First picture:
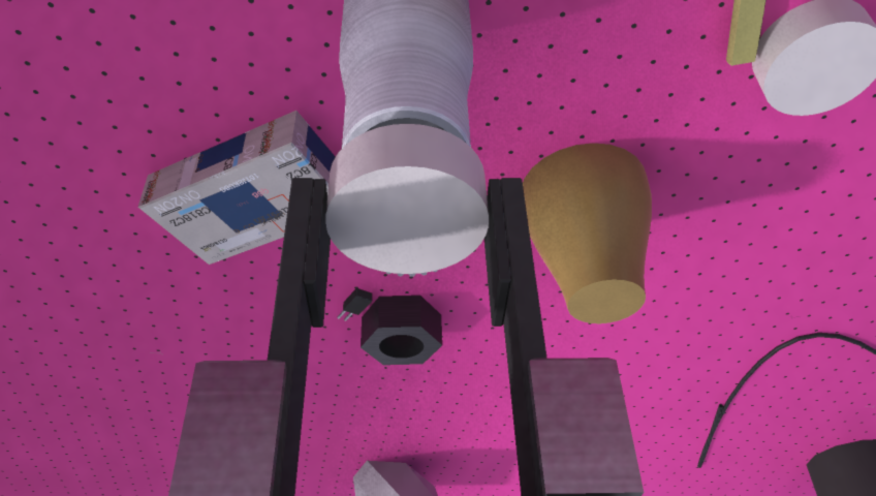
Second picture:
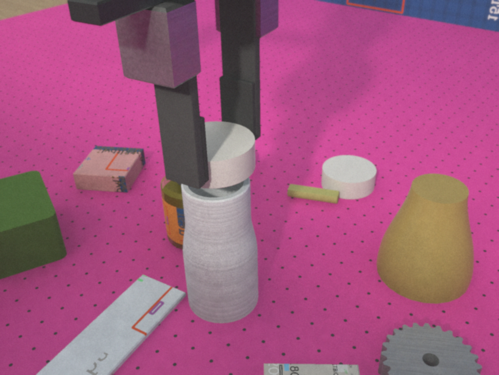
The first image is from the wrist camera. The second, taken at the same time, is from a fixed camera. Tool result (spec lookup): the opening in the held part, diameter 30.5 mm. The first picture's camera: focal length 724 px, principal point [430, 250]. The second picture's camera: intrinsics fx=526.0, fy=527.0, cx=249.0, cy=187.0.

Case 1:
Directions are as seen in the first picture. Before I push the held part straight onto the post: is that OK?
Yes. It's lined up and straight, so push it straight on.

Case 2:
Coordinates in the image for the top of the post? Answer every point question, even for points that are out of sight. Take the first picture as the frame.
[406, 158]

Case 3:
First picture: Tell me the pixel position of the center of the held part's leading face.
[407, 181]

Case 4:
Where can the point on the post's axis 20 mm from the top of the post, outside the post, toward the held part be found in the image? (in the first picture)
[406, 225]

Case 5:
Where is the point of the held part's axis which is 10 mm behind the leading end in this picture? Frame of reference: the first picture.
[407, 215]

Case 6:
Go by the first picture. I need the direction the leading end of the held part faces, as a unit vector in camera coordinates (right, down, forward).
[-0.02, -0.78, 0.63]

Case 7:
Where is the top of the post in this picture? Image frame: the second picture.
[215, 181]

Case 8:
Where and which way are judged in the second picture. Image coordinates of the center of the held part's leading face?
[214, 166]

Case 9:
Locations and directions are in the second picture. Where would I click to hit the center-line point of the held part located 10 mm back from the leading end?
[213, 145]

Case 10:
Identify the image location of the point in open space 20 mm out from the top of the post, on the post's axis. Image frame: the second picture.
[212, 140]

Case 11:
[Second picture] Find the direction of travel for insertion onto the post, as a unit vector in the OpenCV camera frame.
[0.02, 0.83, 0.55]

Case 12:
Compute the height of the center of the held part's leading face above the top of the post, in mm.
7.4 mm

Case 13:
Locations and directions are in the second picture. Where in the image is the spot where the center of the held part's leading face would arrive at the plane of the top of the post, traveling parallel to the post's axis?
[215, 181]

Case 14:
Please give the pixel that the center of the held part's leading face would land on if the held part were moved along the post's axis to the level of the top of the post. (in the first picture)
[407, 158]
